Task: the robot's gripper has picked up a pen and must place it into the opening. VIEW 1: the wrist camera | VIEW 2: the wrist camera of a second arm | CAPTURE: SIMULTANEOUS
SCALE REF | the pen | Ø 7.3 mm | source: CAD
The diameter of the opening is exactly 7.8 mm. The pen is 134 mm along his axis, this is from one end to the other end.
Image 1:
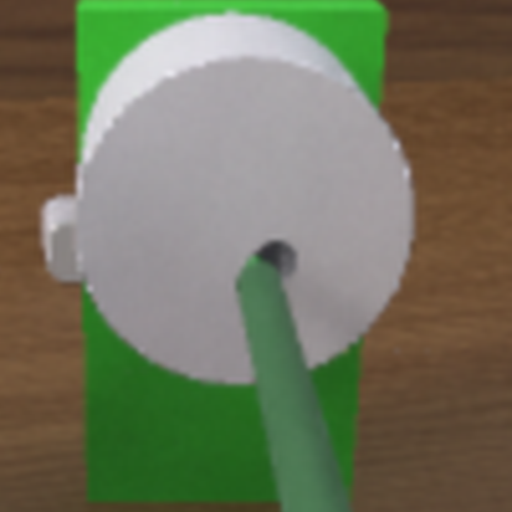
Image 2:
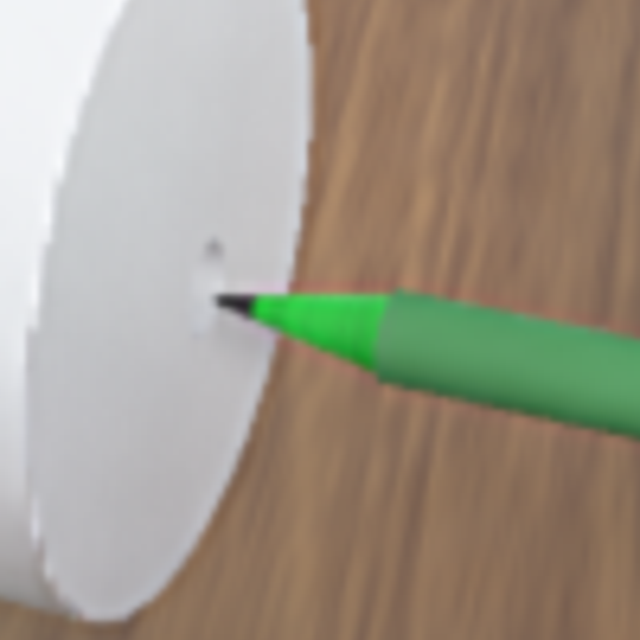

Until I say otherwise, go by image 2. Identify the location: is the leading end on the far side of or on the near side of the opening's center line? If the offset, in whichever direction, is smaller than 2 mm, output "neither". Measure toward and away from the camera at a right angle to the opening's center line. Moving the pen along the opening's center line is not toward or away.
Near side
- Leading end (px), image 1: (251, 256)
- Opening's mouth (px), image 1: (275, 262)
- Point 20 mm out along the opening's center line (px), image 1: (287, 302)
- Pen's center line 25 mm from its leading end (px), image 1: (264, 307)
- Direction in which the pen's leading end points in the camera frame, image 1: [-0.01, -0.42, 0.91]
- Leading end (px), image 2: (215, 298)
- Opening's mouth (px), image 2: (206, 289)
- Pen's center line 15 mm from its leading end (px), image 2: (400, 338)
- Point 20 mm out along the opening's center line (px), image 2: (450, 341)
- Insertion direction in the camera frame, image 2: [-0.87, -0.15, 0.46]
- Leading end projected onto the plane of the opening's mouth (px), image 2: (186, 292)
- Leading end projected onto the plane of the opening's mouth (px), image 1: (250, 251)
